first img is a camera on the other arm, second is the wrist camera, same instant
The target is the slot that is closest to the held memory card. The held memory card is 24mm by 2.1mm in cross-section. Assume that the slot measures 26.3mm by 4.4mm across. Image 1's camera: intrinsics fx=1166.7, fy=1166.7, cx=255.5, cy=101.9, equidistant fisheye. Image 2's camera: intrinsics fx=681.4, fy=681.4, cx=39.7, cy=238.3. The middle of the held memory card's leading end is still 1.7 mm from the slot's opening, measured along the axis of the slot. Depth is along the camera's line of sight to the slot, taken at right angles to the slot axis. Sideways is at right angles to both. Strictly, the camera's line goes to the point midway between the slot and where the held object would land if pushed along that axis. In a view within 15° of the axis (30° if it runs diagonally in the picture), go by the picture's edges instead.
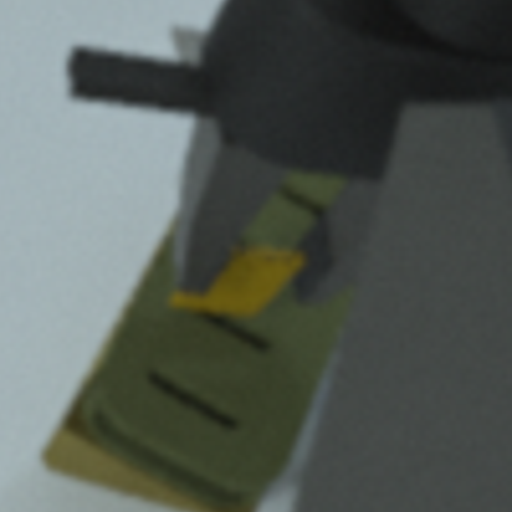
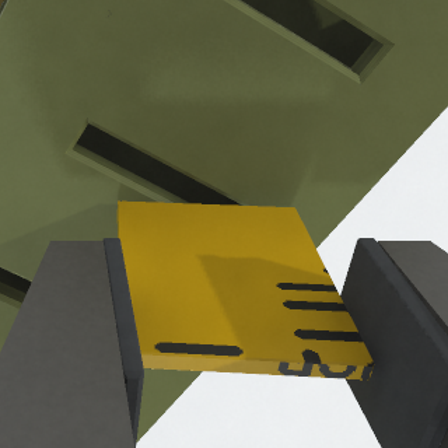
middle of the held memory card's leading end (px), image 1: x=211, y=308
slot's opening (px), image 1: x=230, y=323
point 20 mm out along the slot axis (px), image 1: x=259, y=289
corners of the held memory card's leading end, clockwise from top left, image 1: x=170, y=299, x=251, y=309, x=252, y=316, x=171, y=306
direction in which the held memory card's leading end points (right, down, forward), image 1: [-0.44, 0.57, 0.69]
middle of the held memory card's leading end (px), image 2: x=204, y=210
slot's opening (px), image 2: x=162, y=182
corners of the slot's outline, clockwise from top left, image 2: x=88, y=125, x=249, y=211, x=230, y=234, x=71, y=152
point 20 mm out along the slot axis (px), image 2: x=183, y=263
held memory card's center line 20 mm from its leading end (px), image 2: x=227, y=295
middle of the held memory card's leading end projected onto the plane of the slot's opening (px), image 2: x=202, y=204
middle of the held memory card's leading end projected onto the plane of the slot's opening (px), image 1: x=209, y=311
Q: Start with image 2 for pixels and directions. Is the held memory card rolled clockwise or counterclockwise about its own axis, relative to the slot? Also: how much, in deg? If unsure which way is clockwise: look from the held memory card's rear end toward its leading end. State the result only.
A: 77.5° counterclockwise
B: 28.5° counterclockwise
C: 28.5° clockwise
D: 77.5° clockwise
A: B
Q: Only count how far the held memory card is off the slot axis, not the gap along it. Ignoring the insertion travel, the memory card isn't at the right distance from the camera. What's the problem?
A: It's too far from the camera.
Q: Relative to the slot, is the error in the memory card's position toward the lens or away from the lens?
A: Away from the lens
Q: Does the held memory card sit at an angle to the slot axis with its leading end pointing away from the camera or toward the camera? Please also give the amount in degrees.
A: away, 1.9°
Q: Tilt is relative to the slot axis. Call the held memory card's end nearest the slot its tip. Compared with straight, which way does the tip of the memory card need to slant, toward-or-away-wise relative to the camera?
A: Toward the camera
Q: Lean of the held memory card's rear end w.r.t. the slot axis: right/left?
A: left
